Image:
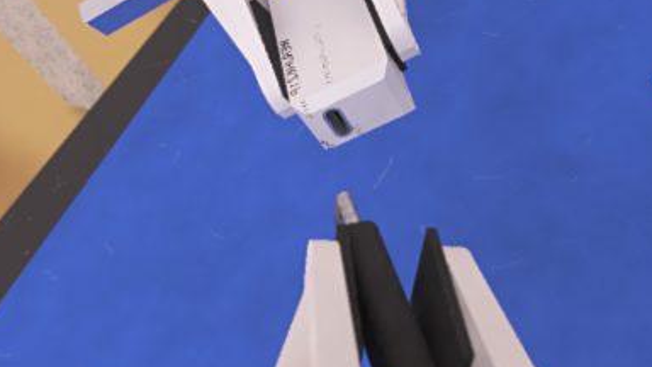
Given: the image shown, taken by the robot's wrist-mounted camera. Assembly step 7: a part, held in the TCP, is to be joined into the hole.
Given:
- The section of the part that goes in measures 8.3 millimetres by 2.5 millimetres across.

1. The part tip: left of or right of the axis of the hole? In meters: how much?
left, 0.003 m
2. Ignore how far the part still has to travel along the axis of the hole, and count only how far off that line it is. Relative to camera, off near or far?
Near
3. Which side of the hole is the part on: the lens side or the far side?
the lens side
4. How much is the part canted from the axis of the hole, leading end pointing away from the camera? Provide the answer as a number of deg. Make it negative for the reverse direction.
0
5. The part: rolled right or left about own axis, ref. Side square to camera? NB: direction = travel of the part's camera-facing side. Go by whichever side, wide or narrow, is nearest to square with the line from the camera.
right
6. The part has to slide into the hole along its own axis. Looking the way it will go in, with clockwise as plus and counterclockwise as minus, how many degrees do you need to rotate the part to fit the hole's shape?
-31°
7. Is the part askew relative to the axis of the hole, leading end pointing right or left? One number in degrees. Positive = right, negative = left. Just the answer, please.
-6
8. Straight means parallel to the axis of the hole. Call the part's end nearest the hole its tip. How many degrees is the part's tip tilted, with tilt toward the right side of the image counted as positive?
-6°
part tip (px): (341, 207)
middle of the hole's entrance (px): (338, 122)
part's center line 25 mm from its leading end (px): (392, 342)
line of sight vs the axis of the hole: 48 deg
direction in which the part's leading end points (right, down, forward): [-0.24, -0.73, 0.64]
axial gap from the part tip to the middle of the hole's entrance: 0.030 m
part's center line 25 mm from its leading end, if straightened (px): (375, 347)
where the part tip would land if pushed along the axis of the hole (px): (310, 85)
